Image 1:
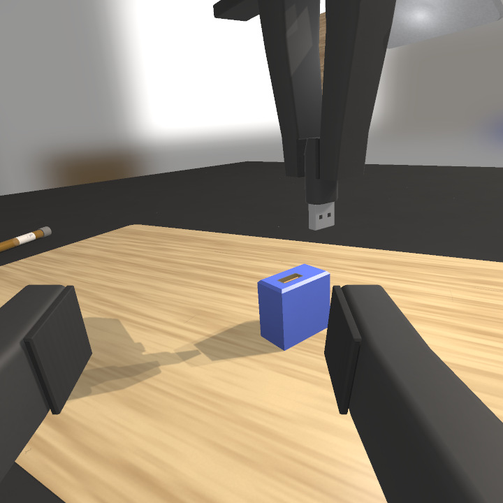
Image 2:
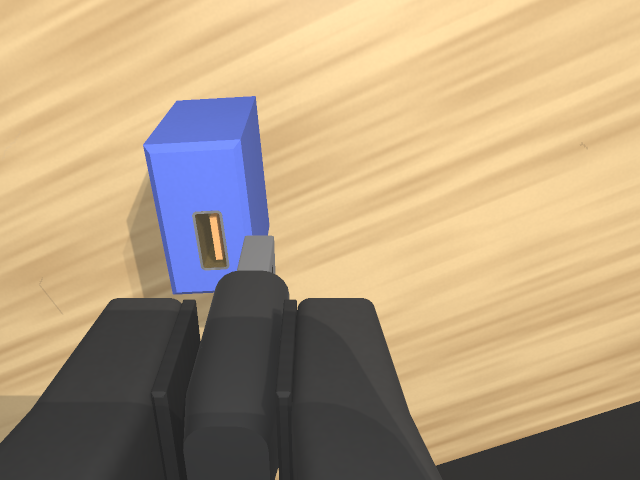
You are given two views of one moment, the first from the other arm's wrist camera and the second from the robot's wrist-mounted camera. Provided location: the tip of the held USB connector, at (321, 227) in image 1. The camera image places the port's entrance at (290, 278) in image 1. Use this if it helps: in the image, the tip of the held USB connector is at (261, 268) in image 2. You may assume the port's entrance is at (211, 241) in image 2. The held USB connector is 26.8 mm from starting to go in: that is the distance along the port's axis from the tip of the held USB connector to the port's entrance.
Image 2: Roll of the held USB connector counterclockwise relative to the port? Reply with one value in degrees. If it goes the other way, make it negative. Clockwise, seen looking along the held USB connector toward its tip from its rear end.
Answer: -3

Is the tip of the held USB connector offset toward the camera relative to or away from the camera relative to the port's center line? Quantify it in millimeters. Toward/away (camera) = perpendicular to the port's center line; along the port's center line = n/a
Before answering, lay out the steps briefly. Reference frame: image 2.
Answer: Image 2: tip at (261, 268), port at (211, 241)
Image 1: tip at (321, 227), port at (290, 278)
Let g be the gap along the axis, d the offset away from image 2's camera, and s the offset to the right in image 2
s ≈ 9.6 mm
In image 2 it looks 1.8 mm out along the axis: 0.49 g + 0.87 d - 0.07 s = 1.8
In image 1 it looks 23.0 mm out along the axis: 0.92 g - 0.16 d - 0.36 s = 23.0
Solving: g = 26.6 mm, d = -12.2 mm
So: toward, 12.2 mm

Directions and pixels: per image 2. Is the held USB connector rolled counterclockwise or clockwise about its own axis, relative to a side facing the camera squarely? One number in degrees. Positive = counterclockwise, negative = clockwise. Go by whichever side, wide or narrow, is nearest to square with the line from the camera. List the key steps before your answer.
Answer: Across its tip, its midline runs from (246, 268) to (275, 268)
Square to the camera, that would run from (246, 266) to (275, 271)
So it's rolled about 11° counterclockwise
So: 11
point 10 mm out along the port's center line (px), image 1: (289, 259)
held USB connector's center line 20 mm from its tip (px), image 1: (321, 183)
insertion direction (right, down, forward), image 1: [0.07, 0.94, 0.32]
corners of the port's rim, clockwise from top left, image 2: (194, 214), (219, 212), (227, 266), (203, 268)
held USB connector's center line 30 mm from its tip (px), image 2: (239, 403)
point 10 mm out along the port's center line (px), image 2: (202, 266)
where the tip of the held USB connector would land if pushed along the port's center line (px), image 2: (272, 199)
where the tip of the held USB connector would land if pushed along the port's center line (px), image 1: (321, 280)

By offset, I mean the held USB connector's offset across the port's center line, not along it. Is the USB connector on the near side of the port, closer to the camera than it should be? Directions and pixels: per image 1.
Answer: Yes
